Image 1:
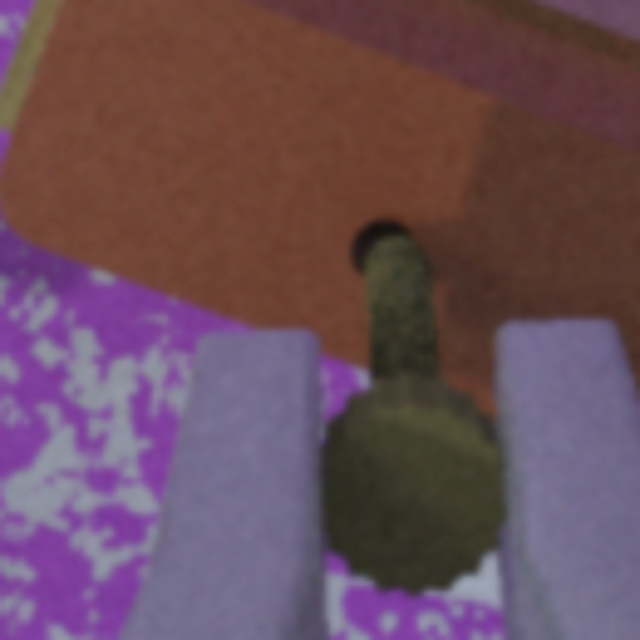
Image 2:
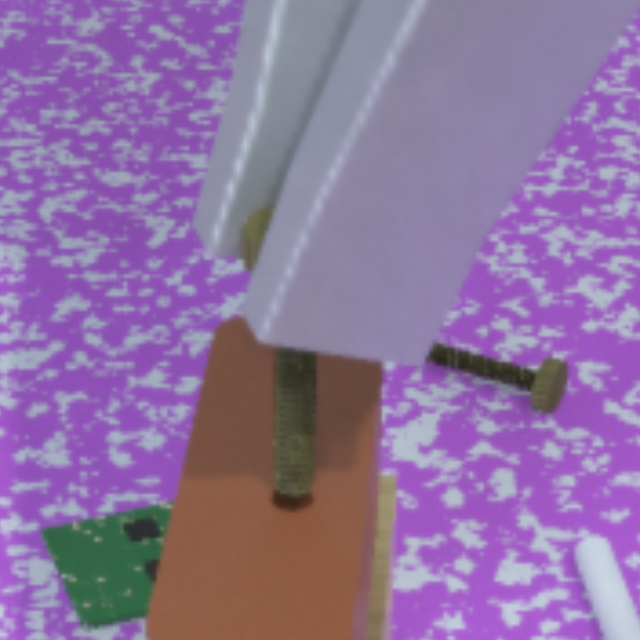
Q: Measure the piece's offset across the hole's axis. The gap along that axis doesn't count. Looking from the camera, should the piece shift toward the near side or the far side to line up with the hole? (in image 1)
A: Near side

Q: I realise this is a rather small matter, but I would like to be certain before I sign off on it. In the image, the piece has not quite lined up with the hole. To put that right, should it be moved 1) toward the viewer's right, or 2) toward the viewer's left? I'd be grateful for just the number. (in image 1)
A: 2

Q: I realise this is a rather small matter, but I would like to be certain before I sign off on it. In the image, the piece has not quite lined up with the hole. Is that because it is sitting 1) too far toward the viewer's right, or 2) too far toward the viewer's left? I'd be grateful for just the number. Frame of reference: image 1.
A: 1

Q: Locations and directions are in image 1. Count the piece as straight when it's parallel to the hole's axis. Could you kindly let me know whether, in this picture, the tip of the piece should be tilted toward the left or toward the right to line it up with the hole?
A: The tip should be tilted toward the left.

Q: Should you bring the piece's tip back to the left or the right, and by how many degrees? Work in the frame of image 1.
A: The left, 2°
